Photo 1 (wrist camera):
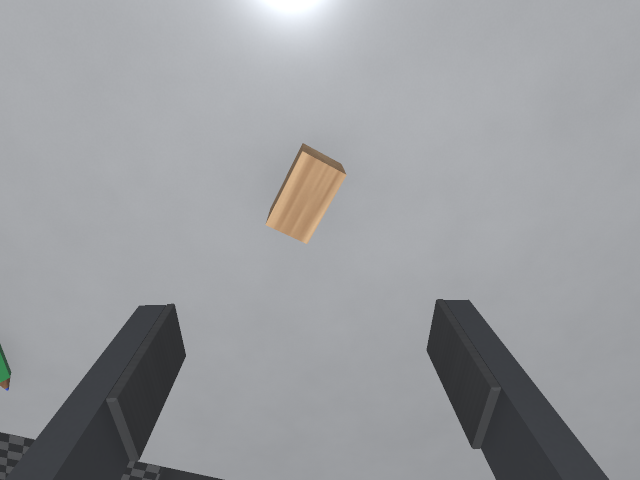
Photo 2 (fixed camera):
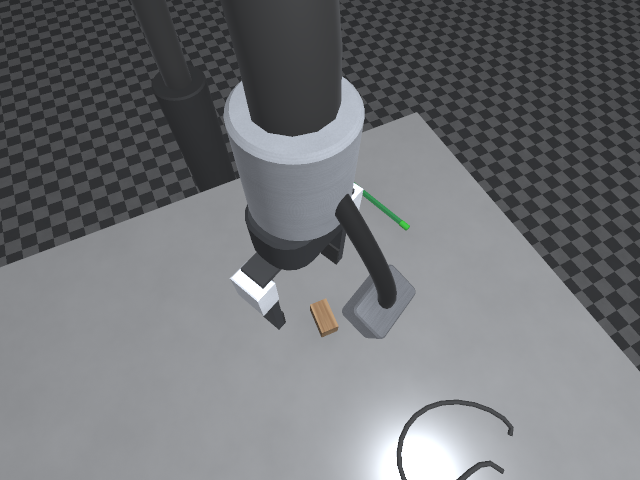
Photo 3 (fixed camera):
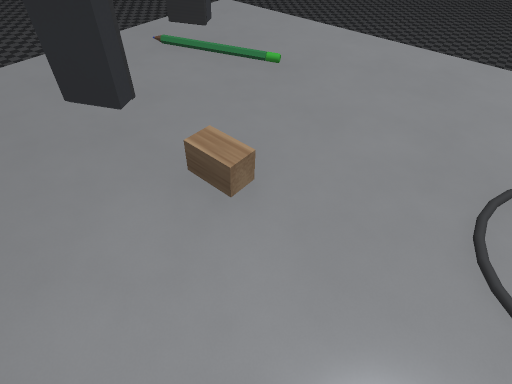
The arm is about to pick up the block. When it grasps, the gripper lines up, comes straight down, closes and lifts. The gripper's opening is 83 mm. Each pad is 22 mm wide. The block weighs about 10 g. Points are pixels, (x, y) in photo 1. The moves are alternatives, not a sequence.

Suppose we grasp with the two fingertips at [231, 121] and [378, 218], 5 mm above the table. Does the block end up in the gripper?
Yes.

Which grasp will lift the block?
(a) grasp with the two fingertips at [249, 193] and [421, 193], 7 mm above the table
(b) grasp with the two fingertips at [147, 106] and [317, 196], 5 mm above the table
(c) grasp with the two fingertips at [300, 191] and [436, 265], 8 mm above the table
(a)

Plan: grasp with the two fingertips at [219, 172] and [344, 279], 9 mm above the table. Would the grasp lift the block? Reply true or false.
true
